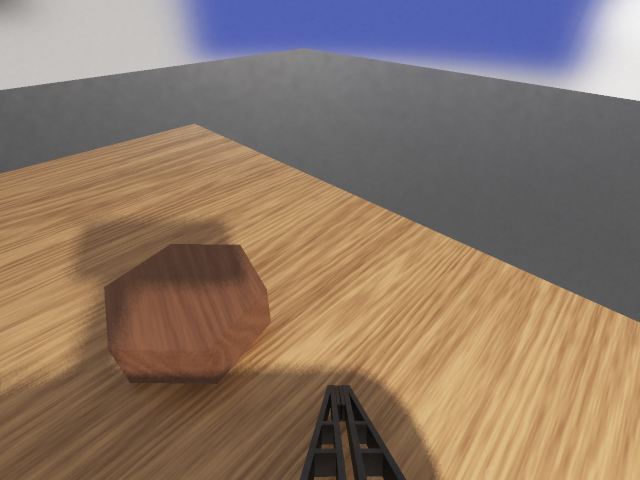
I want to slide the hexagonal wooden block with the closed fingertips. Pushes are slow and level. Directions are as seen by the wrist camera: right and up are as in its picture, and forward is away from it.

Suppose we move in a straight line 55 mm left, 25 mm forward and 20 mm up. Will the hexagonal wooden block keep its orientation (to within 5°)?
Yes

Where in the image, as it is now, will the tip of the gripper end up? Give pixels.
(227, 329)

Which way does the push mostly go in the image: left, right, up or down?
left

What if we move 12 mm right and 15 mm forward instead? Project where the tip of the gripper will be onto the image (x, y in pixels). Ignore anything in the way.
(361, 377)

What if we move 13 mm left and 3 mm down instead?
(308, 399)
